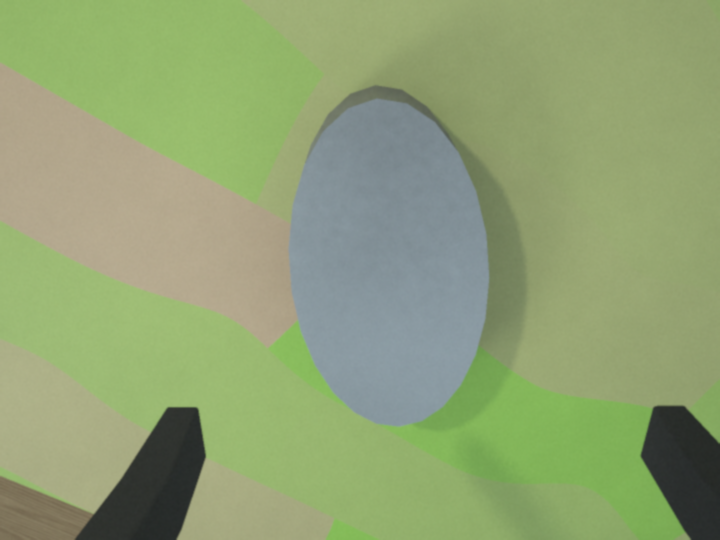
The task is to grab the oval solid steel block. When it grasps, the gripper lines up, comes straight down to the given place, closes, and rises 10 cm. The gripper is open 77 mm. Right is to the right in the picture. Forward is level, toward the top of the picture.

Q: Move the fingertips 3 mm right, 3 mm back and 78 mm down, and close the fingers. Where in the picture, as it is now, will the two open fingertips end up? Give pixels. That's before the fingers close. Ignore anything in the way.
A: [279, 258] and [541, 257]

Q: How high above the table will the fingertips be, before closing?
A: 3 mm

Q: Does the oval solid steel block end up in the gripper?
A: Yes

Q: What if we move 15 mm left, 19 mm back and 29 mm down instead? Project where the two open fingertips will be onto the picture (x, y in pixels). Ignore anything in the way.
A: [179, 411] and [512, 410]
